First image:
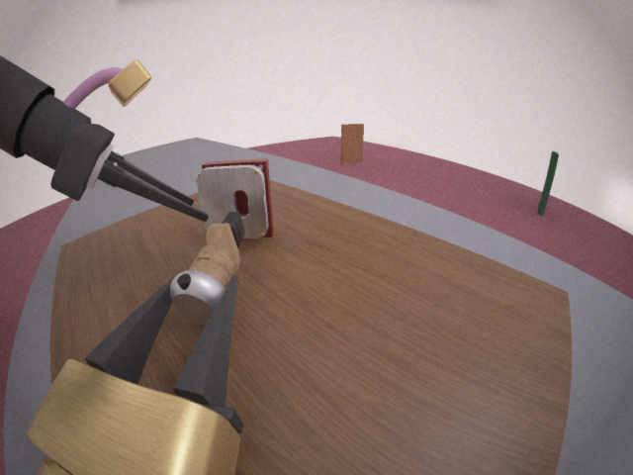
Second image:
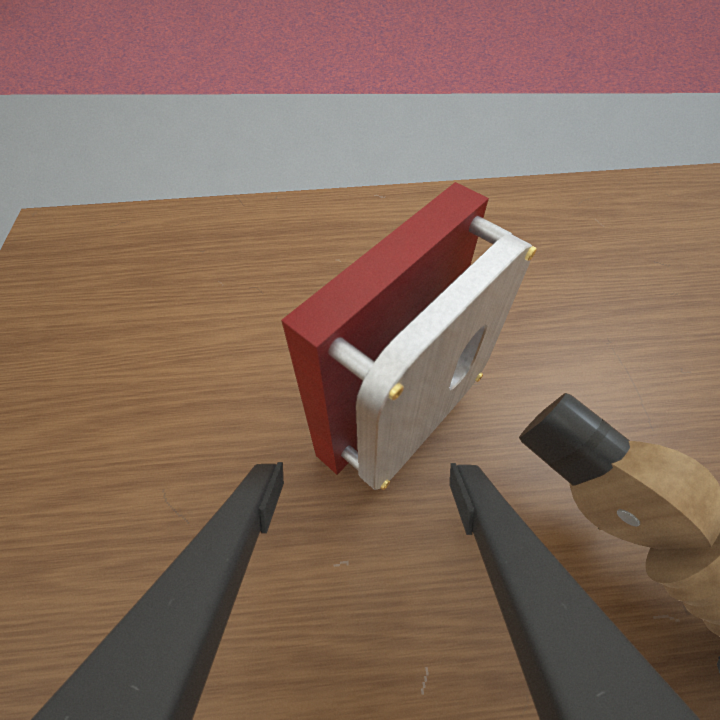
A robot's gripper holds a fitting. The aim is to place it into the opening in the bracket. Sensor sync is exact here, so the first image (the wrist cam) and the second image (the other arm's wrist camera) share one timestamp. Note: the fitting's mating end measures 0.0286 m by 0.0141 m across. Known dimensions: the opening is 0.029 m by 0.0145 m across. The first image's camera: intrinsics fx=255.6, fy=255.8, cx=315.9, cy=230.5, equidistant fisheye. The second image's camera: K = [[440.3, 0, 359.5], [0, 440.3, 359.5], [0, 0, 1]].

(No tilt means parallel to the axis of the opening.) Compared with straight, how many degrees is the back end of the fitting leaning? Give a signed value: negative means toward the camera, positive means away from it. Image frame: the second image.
+4.8°

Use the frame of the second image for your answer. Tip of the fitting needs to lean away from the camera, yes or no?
Yes

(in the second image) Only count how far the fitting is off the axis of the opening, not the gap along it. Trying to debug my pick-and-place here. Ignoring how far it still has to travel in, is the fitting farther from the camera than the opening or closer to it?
Farther

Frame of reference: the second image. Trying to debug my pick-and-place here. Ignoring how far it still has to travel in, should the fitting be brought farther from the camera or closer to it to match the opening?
Closer

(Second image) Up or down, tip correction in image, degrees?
Down 5.8°

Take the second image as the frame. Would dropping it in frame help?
No

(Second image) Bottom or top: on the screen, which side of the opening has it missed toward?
bottom

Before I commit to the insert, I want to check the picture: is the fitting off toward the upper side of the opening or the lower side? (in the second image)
It's off toward the lower side in the picture.
